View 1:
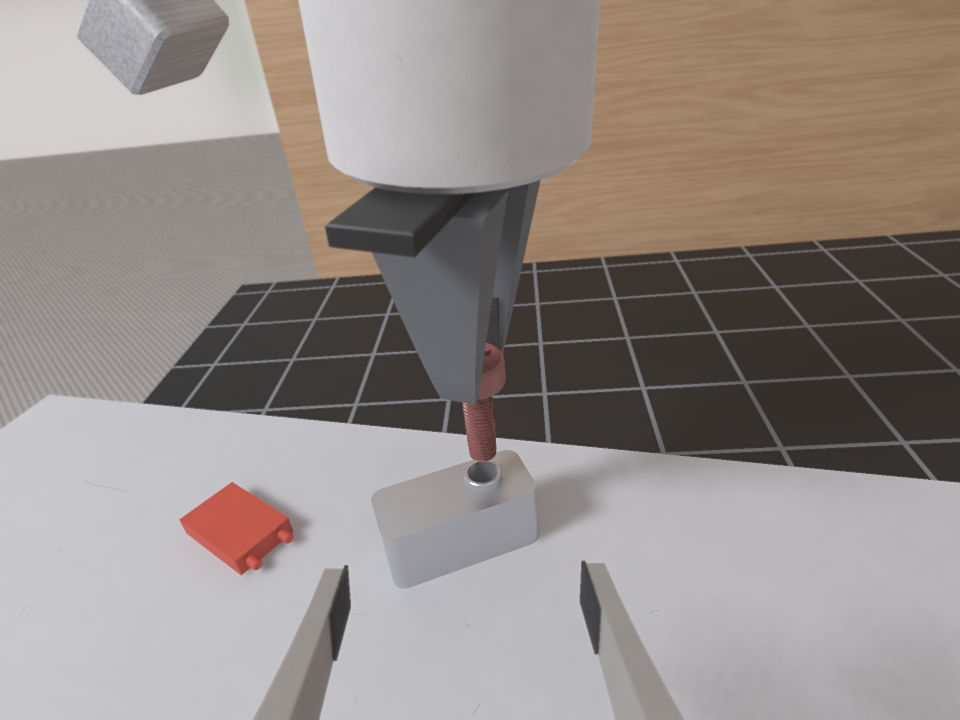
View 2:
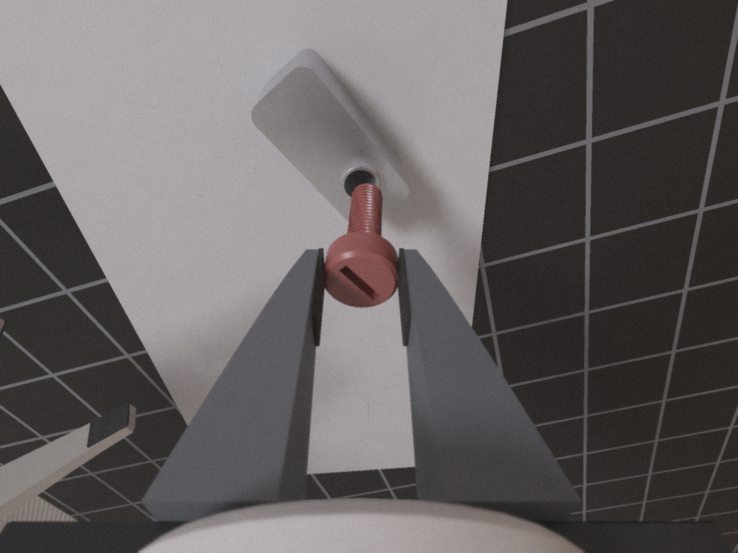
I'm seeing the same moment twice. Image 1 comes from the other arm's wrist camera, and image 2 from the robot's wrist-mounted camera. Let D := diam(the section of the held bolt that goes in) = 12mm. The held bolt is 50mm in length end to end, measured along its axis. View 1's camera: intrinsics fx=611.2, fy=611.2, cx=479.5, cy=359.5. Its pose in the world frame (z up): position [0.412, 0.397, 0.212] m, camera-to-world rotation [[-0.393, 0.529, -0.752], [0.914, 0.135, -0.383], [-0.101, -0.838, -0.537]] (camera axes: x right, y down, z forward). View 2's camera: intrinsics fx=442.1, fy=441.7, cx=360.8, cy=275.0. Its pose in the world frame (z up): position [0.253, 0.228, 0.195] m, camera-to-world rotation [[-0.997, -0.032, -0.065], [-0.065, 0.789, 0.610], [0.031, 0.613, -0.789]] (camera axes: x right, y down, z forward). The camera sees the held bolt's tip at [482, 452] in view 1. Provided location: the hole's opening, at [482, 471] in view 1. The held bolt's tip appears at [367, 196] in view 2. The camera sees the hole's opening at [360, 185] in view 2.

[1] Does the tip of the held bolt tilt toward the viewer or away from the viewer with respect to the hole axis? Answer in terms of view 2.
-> toward
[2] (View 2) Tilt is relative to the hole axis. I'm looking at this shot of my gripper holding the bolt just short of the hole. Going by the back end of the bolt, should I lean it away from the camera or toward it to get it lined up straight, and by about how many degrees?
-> Toward the camera, 3°
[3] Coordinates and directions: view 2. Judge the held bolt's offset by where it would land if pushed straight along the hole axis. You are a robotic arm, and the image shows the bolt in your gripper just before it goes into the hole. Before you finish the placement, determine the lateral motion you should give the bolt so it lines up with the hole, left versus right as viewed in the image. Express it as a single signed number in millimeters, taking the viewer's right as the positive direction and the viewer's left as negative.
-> -2.3 mm
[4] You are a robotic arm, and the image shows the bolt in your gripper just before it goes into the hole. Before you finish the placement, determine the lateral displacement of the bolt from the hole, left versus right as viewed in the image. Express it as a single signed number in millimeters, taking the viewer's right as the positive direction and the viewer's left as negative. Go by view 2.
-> +2.3 mm
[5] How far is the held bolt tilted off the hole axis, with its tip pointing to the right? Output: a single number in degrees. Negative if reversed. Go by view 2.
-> 5
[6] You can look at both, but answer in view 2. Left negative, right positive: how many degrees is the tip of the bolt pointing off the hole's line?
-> 5°
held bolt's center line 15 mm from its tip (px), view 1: [480, 426]
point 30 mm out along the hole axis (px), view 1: [475, 415]
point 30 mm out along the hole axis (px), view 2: [363, 224]
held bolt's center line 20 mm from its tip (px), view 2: [364, 226]
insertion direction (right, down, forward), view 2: [-0.03, -0.61, 0.79]
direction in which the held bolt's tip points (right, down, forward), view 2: [0.05, -0.65, 0.75]
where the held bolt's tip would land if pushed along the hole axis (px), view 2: [366, 185]
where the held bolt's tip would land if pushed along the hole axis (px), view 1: [485, 468]
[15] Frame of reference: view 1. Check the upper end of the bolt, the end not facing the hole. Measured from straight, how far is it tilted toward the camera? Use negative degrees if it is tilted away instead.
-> 6°
